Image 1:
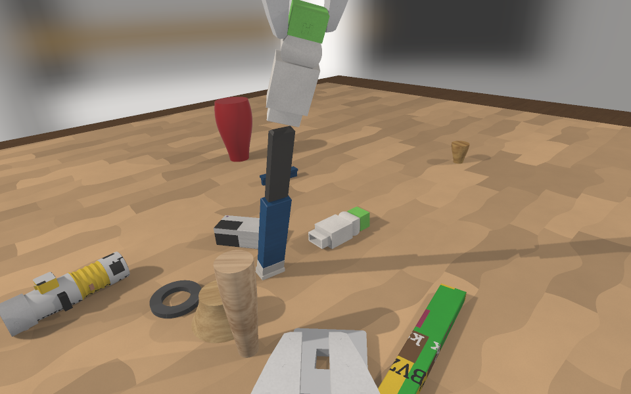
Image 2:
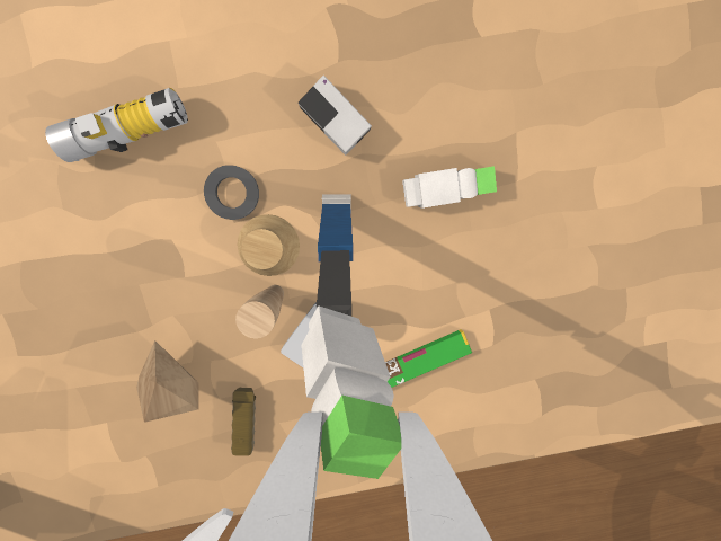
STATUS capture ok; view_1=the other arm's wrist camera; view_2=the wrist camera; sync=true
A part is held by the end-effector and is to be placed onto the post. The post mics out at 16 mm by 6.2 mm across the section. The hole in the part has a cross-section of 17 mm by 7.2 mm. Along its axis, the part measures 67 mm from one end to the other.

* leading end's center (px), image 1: [283, 120]
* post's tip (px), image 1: [282, 128]
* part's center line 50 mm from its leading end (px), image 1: [302, 39]
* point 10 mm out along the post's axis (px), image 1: [283, 114]
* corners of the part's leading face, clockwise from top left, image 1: [266, 112], [298, 119], [299, 127], [266, 121]
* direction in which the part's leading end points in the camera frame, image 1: [-0.26, 0.75, 0.61]
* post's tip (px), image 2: [334, 313]
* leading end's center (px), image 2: [334, 321]
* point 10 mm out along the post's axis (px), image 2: [333, 326]
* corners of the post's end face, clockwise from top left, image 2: [319, 310], [348, 310], [348, 315], [320, 316]
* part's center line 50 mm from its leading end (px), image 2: [354, 412]
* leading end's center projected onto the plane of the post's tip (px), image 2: [334, 313]
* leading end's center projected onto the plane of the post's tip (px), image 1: [282, 128]

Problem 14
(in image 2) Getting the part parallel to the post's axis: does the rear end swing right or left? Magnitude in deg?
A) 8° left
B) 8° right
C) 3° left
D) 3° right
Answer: A

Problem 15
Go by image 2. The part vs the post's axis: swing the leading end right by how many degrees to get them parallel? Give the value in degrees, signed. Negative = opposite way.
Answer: +8

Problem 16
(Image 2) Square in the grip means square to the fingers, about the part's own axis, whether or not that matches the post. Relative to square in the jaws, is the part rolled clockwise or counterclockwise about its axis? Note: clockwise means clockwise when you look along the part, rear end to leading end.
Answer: clockwise

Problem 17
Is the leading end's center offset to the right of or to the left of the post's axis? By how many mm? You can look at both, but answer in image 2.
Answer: 0 mm

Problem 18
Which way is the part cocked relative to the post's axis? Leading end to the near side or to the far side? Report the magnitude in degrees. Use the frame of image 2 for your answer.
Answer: near side, 1°

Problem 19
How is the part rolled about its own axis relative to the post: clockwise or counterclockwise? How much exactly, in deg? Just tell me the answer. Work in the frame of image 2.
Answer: clockwise, 28°

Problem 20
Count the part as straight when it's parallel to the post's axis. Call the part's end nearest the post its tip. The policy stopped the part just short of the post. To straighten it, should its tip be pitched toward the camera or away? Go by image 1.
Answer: Its tip should be pitched away from the camera.

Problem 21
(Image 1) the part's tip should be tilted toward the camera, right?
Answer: no
